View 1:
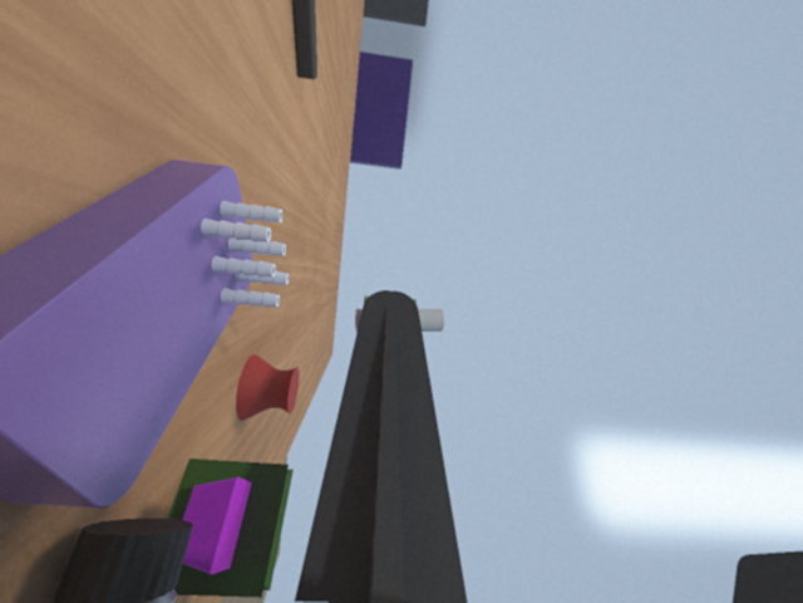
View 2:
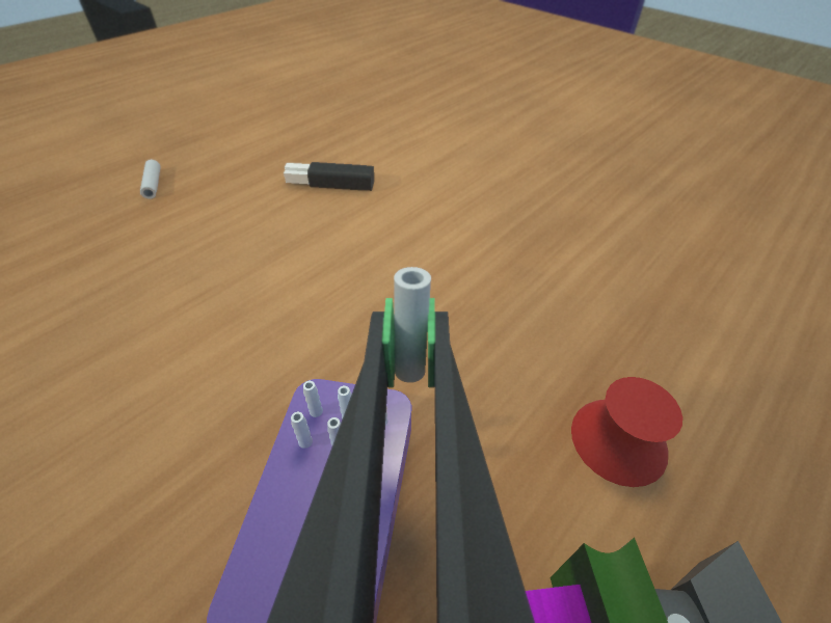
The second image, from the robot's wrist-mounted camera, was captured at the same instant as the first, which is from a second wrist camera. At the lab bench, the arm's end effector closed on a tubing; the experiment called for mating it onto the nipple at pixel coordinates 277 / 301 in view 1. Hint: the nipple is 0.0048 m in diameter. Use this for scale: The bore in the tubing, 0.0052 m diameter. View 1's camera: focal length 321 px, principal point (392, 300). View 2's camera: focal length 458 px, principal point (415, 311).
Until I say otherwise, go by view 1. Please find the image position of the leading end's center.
(355, 320)
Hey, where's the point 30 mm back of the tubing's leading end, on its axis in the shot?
(435, 320)
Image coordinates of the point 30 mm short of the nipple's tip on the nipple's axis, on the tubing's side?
(371, 310)
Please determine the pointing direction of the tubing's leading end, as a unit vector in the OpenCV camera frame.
[-0.99, -0.01, -0.17]
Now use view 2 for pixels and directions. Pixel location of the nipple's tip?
(370, 428)
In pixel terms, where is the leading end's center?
(409, 371)
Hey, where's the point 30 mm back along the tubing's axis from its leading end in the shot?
(412, 284)
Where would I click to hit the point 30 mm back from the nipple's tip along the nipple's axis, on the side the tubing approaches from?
(364, 373)
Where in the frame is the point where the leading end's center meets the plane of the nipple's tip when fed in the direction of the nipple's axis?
(409, 416)
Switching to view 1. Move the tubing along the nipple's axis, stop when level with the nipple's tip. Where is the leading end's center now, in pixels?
(285, 313)
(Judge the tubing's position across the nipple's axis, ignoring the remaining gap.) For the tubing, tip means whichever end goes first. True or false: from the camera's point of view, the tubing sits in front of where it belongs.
False
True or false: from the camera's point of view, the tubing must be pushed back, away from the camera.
False
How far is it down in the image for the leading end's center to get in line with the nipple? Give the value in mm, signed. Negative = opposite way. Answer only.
-4.1
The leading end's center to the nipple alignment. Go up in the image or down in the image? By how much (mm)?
up, 4.1 mm
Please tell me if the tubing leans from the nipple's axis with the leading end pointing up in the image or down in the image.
down
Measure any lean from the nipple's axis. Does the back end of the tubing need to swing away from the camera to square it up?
No
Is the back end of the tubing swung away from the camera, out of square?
Yes
